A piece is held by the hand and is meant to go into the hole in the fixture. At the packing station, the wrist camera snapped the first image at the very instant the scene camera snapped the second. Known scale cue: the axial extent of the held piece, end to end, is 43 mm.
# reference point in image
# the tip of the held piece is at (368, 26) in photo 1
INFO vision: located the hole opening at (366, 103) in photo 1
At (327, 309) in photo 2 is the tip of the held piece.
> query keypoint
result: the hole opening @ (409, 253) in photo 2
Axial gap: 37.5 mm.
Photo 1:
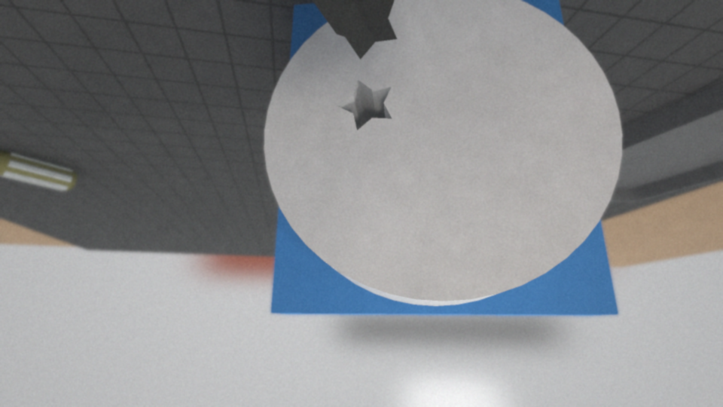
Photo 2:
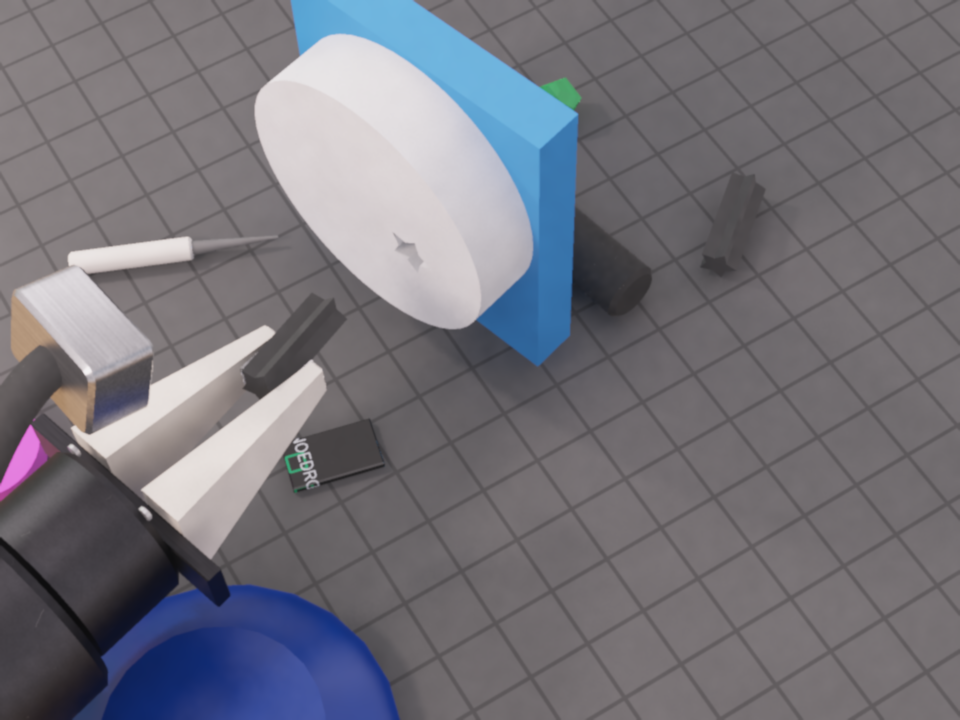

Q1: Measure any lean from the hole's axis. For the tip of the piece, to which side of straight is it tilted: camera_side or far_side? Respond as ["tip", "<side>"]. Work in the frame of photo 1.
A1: ["tip", "far_side"]
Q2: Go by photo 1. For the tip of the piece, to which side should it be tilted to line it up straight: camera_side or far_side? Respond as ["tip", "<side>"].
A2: ["tip", "camera_side"]
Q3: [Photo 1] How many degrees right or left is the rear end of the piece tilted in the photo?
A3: 13° left.
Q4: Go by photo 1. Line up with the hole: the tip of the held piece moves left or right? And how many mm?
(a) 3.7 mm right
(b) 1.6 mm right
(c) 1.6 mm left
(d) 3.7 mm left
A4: d
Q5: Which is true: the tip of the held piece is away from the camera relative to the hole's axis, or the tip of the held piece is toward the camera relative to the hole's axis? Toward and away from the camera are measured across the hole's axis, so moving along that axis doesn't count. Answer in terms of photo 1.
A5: Toward
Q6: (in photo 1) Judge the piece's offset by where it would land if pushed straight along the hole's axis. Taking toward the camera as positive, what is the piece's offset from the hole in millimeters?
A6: 3.3 mm
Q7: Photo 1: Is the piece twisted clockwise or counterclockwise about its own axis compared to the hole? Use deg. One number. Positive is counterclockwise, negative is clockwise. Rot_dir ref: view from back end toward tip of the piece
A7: 1
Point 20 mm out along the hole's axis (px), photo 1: (359, 65)
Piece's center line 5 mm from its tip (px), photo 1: (362, 14)
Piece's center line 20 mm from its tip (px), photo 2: (295, 345)
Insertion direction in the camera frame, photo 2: [0.67, -0.64, 0.36]
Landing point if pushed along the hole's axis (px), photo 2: (401, 243)
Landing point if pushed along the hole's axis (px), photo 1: (379, 110)
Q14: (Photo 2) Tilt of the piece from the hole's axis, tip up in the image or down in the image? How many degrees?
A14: Up, 5 degrees
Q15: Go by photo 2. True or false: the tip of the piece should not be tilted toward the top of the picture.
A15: True
